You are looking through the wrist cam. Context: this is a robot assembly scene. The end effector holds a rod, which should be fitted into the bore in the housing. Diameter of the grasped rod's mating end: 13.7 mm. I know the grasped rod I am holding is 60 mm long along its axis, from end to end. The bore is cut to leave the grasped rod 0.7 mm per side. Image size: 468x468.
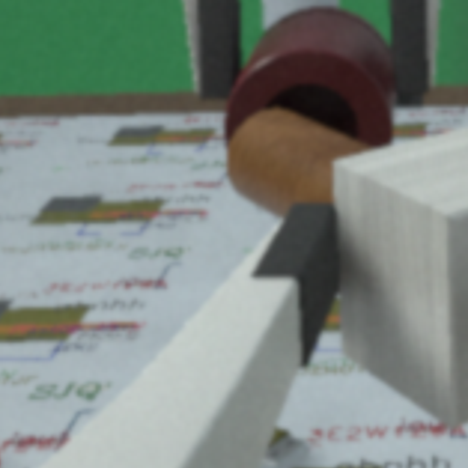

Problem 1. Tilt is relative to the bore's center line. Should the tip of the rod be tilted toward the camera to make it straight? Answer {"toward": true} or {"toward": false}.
{"toward": true}
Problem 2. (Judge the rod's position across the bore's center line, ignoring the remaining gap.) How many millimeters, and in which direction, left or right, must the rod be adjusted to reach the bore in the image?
4 mm, right
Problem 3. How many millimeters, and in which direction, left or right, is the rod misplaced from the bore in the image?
4 mm, left
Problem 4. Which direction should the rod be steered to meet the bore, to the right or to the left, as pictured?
It should be steered to the right.
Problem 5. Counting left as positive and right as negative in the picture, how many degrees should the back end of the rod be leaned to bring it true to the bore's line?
32°
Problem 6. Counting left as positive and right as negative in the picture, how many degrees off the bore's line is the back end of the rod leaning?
-32°
